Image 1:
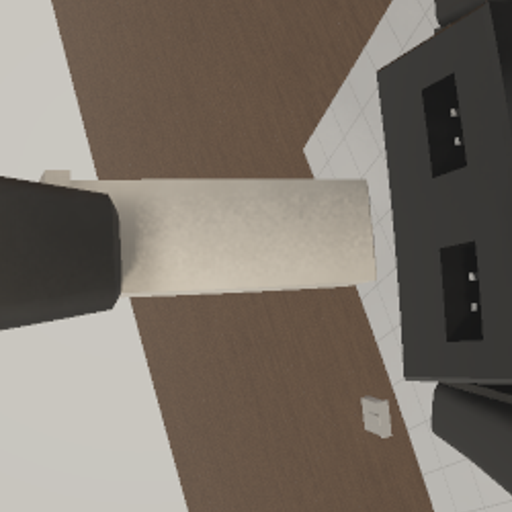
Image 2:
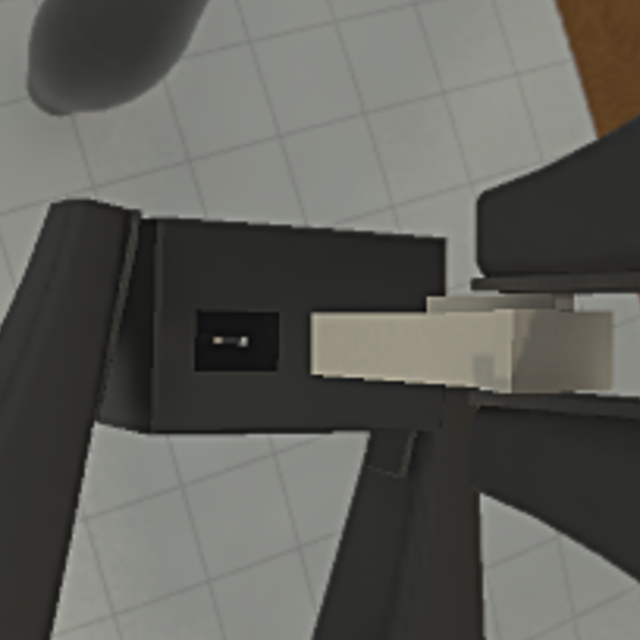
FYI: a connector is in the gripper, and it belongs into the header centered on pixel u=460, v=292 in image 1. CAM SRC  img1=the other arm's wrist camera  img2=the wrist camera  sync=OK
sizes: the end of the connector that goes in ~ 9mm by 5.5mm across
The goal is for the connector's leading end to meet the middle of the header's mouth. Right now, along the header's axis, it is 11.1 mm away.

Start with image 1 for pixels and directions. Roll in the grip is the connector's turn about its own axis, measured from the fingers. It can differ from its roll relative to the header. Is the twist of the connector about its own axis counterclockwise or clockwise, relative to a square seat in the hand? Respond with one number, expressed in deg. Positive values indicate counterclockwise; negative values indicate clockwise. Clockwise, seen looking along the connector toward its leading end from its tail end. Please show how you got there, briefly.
Across its leading end, its midline runs from (354,186) to (363,283)
Square in the fingers, that would run from (354,185) to (363,283)
So it's rolled about 1° counterclockwise
Answer: 1
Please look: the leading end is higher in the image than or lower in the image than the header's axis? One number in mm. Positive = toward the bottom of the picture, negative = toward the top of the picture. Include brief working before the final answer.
Leading end at (359,234), header at (460,292)
Gap along the axis ≈ 11.1 mm
Pushed straight in, it lands at (455,231)
Its miss has a component of 61.5 px toward the top of the picture
Scale that way ≈ 10.27 px/mm
Offset = 61.5 / 10.27 = 6.0 mm
Answer: -6.0
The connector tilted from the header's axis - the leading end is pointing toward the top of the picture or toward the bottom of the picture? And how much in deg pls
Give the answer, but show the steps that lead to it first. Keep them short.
Leading end at (359,234)
20 mm back along its center line: (147,240)
If it were straight, that would be at (147,238)
The difference has a component of 1.4 px toward the bottom of the picture
At about 12.09 px/mm, that's 1.4 / 12.09 = 0.1 mm
Its tail end leans asin(0.1 / 20) = 0° that way
Answer: 0°
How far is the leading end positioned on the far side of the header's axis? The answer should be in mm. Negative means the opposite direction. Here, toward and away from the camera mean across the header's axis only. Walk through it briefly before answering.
Image 1: leading end at (359,234), header at (460,292)
Image 2: leading end at (351,344), header at (237,341)
Let g be the gap along the axis, d the offset away from image 1's camera, and s the offset downward in image 1
s ≈ -6.0 mm
In image 1 it looks 9.0 mm out along the axis: 0.79 g + 0.61 d + 0.03 s = 9.0
In image 2 it looks -0.2 mm across the axis (down is positive): -1.0 d - 0.05 s = -0.2
Solving: g = 11.2 mm, d = 0.5 mm
Answer: 0.5
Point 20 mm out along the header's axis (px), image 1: (276,305)
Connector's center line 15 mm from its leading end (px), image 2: (450,347)
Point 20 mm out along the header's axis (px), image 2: (350,346)
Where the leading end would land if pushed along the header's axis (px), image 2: (289,341)
